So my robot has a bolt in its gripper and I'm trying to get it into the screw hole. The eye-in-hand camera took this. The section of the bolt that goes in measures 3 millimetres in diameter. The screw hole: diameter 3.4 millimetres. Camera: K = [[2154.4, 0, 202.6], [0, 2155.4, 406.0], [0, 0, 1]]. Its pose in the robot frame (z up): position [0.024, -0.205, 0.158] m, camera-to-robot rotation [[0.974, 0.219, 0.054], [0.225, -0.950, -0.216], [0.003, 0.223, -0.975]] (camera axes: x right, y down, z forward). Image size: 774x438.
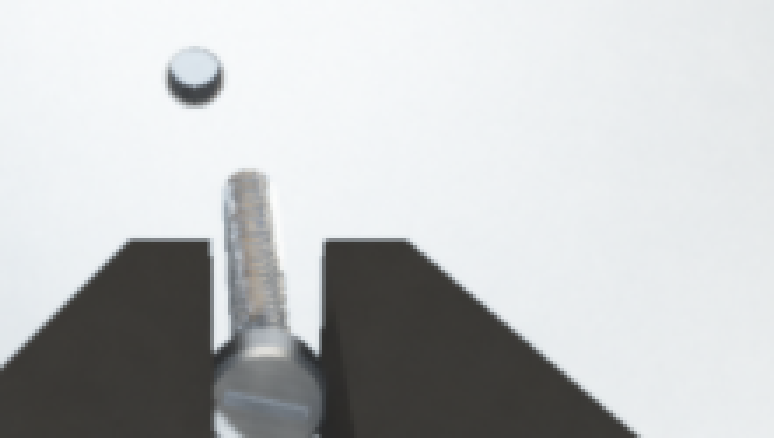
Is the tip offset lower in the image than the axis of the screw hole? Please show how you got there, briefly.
Tip at (248, 191), screw hole at (194, 77)
Gap along the axis ≈ 20.5 mm
Pushed straight in, it lands at (240, 151)
Its miss has a component of 73.6 px down in the image
Scale that way ≈ 15.61 px/mm
Offset = 73.6 / 15.61 = 4.7 mm
=> yes
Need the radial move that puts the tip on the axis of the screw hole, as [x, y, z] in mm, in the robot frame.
[-4.0, 3.9, 0.0]
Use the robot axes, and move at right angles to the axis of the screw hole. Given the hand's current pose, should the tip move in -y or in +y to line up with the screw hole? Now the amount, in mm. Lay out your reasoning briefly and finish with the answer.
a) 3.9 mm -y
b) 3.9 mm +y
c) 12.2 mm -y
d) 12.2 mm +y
Move right ≈ -3.0 mm, along [0.97, 0.23, 0.00]
Move down in the image ≈ -4.7 mm, along [0.23, -0.97, 0.00]
y: -3.0 × 0.23 + -4.7 × -0.97 = 3.9 mm
=> b
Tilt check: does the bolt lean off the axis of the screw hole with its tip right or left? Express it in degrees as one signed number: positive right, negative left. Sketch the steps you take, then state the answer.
Tip at (248, 191)
20 mm back along its center line: (261, 352)
If it were straight, that would be at (258, 245)
The difference has a component of 3.9 px right
At about 21.39 px/mm, that's 3.9 / 21.39 = 0.2 mm
Its back end leans asin(0.2 / 20) = 1° that way, so its tip points left
=> -1
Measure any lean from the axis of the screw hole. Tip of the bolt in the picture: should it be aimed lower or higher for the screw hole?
lower
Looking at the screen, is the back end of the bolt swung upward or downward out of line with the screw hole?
downward
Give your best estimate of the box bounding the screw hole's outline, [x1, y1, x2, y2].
[167, 50, 221, 104]
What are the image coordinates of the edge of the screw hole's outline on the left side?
(167, 77)
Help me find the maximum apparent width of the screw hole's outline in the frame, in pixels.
54
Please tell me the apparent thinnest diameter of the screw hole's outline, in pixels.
53
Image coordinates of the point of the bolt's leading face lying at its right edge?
(274, 191)
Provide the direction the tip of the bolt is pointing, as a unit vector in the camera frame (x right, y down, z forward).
[-0.01, -0.47, 0.88]
